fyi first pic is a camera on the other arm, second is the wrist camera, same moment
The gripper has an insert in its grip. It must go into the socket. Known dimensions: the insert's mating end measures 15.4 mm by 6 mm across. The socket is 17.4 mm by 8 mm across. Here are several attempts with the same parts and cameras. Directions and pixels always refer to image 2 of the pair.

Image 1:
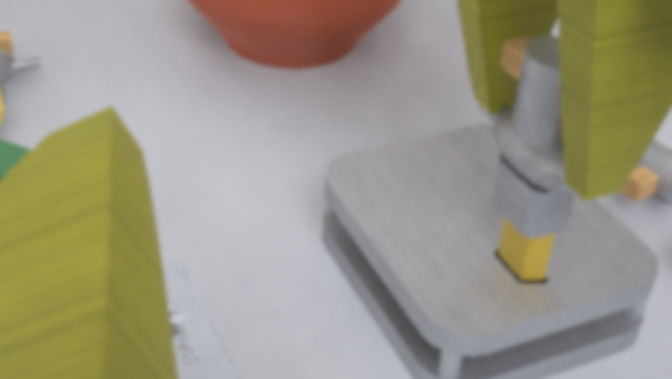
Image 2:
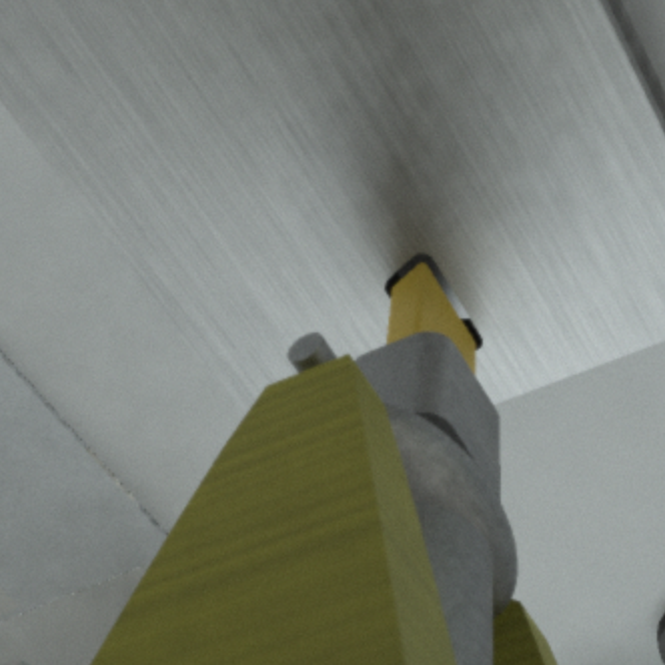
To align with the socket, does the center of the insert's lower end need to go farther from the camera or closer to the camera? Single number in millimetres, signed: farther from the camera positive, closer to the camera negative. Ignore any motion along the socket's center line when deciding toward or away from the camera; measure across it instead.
0.0
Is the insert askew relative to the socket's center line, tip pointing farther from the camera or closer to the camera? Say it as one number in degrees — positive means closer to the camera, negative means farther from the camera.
0
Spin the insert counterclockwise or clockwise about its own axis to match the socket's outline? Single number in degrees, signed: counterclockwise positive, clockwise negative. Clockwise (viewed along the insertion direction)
0
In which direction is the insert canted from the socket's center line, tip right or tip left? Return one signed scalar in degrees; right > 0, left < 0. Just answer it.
0

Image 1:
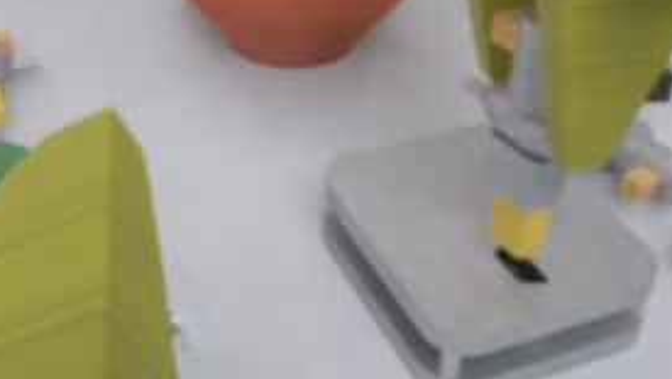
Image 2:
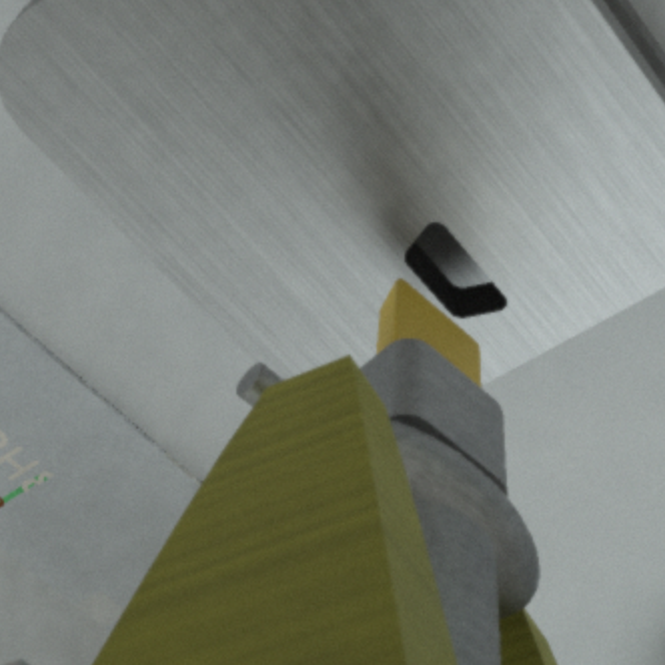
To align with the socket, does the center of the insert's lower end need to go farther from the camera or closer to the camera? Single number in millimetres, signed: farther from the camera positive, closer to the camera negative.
-2.1
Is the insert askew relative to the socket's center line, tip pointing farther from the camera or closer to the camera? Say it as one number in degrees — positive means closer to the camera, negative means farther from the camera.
-3
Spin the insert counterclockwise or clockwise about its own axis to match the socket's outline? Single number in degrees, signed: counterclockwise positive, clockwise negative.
-9
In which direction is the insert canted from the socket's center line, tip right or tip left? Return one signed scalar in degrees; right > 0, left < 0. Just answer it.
-1
